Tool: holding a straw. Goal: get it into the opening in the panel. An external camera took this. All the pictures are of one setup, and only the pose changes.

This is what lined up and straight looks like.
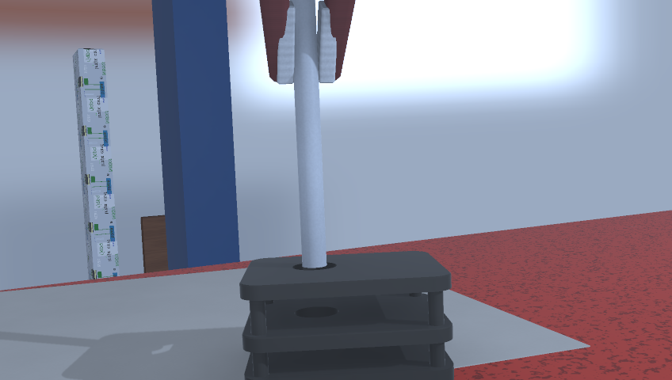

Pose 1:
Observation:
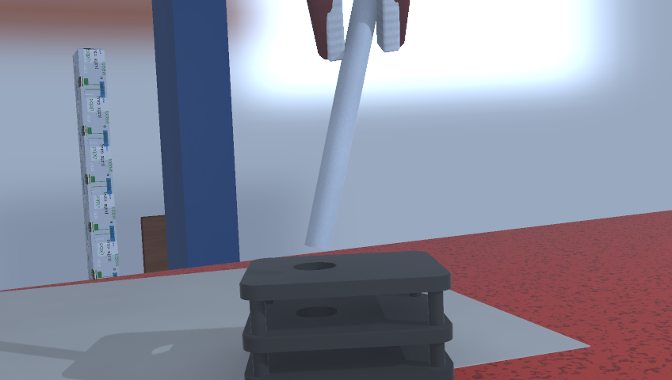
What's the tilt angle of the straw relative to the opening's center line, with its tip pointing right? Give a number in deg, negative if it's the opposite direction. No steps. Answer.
-14
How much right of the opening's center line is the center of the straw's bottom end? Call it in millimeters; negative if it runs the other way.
1
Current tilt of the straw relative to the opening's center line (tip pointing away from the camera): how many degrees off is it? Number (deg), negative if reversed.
-4
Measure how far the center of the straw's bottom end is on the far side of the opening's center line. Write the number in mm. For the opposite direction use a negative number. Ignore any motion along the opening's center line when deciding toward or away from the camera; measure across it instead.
-16

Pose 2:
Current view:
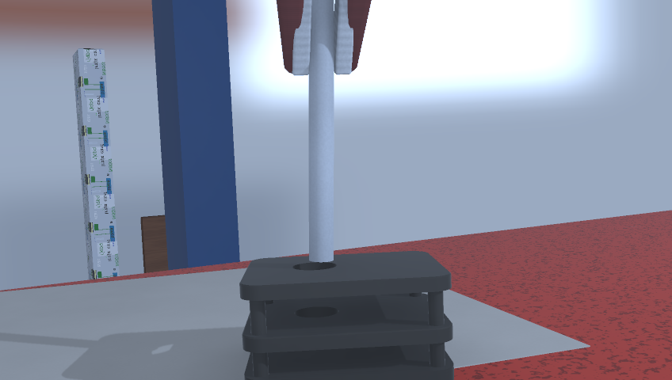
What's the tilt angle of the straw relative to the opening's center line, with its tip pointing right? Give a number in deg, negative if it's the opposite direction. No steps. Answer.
-2
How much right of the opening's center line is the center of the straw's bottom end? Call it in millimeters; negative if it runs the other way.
2
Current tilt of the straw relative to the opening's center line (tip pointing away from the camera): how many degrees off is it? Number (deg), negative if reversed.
2
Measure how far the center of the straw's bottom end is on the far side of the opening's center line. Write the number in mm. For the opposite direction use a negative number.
-2

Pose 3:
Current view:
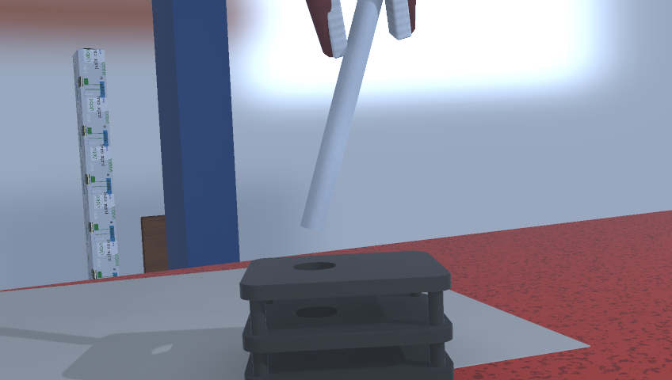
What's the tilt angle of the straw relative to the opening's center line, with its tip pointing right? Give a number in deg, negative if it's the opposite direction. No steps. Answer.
-17
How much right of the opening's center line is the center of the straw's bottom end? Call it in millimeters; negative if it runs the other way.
0
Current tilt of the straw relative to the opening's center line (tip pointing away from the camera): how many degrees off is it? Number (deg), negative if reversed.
0
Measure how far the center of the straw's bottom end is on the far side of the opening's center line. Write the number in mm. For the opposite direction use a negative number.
2

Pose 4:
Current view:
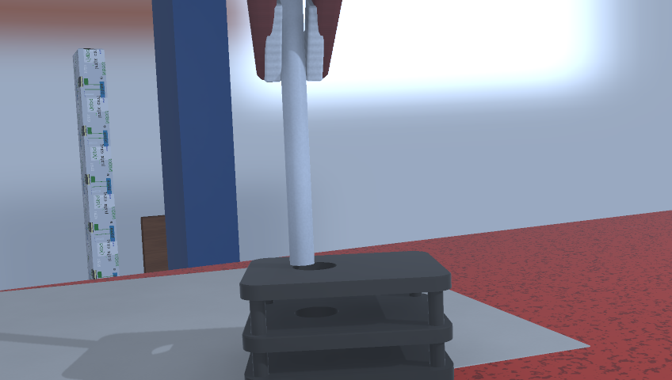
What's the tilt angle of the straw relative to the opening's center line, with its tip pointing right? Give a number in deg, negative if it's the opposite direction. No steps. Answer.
0
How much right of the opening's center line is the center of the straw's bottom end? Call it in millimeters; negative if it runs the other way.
-4
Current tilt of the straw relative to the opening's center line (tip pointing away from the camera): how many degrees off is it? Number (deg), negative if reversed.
0
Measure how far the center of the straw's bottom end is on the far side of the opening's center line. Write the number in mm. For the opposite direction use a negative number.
0

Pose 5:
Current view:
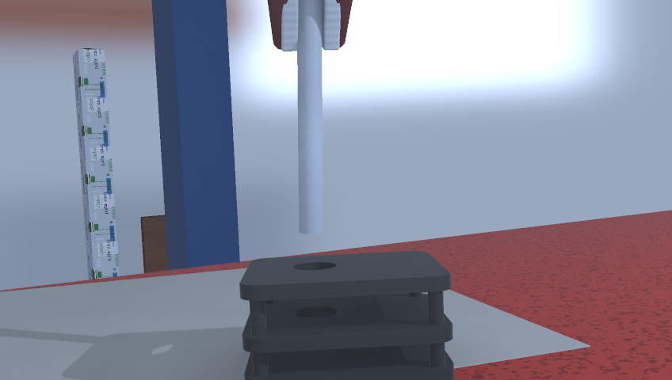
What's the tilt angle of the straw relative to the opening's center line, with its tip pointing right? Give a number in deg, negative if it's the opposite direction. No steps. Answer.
-2
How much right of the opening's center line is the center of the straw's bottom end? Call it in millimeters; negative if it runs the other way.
-1
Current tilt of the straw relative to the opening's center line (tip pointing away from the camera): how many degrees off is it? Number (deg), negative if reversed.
2
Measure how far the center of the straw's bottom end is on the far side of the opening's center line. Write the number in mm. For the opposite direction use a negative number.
5

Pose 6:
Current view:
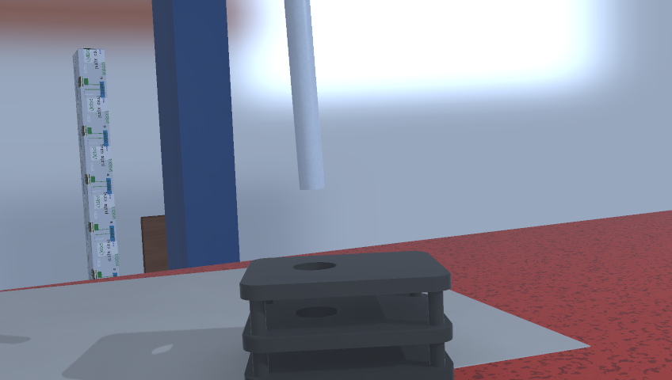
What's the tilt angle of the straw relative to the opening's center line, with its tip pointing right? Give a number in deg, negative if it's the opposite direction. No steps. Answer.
2
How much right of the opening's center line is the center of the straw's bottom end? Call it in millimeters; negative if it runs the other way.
0
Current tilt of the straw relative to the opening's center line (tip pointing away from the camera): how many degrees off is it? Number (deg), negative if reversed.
2
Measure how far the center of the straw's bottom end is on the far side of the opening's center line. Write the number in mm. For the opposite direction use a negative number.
-4

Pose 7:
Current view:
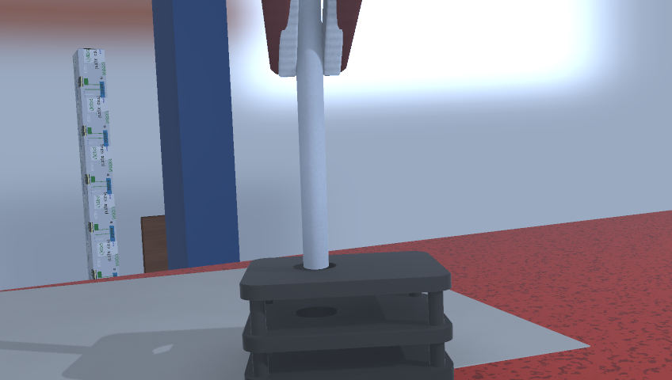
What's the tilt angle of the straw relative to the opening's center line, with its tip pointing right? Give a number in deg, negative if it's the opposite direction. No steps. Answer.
-1
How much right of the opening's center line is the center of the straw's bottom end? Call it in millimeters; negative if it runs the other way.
1
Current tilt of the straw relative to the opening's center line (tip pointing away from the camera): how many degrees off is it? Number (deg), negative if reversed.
7
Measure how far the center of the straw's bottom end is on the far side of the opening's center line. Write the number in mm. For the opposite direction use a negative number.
-8
